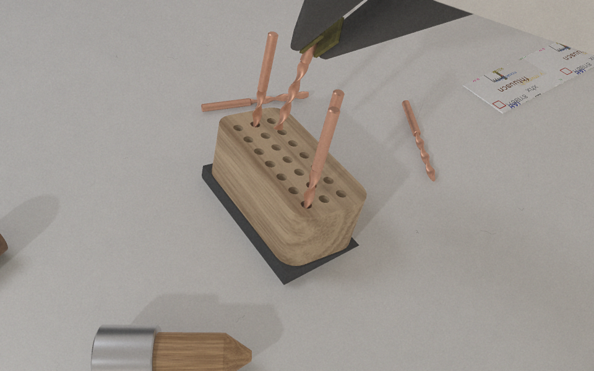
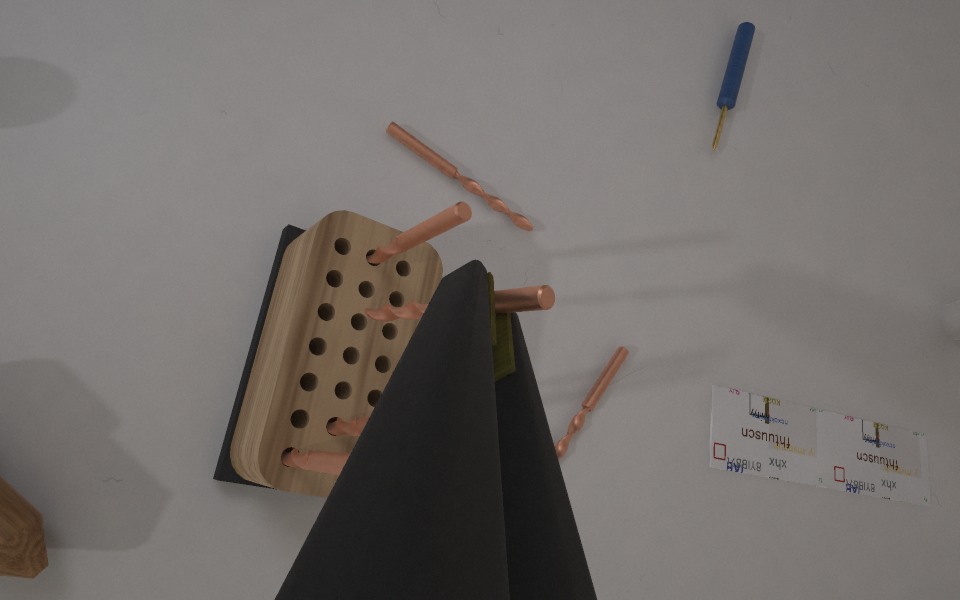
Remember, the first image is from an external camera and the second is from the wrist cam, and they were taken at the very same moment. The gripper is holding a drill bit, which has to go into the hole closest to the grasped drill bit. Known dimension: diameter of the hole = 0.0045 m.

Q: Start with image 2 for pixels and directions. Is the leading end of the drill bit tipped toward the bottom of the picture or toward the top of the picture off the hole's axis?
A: up

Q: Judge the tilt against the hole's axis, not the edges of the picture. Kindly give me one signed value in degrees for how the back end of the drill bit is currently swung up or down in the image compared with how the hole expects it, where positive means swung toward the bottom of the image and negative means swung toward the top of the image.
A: +7°

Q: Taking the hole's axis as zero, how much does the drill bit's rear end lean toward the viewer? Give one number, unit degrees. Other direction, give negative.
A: -4

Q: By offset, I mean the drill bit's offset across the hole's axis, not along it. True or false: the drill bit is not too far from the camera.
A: True

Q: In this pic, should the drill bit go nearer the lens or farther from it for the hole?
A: Farther
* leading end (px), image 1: x=278, y=128
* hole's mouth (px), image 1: x=276, y=147
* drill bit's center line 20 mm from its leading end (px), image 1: x=293, y=89
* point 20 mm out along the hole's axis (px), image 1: x=285, y=109
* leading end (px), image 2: x=371, y=313
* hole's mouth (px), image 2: x=359, y=321
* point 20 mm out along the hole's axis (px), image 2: x=393, y=310
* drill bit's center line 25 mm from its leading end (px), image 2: x=430, y=308
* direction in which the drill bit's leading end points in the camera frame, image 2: [-0.63, 0.06, 0.77]
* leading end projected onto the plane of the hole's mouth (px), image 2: x=354, y=319
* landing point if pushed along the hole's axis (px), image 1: x=273, y=147

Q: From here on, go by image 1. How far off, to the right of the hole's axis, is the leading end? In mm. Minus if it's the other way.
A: -1

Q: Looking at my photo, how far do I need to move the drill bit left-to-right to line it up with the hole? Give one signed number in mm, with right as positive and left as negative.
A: +1 mm
